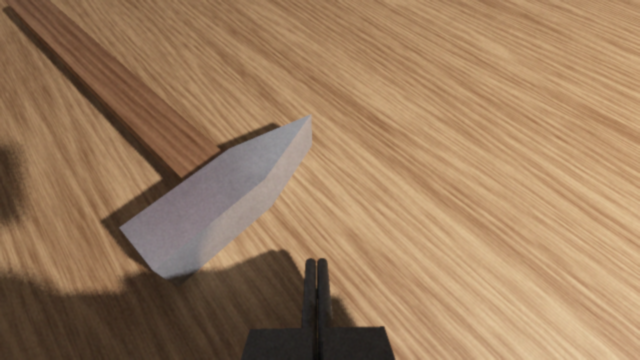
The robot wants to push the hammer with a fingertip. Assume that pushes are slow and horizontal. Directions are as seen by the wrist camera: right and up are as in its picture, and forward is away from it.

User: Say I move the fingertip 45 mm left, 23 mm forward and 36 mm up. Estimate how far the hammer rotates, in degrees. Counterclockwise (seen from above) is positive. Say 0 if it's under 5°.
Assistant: 0

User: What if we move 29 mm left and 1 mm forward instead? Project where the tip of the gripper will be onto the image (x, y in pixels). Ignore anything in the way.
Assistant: [242, 285]
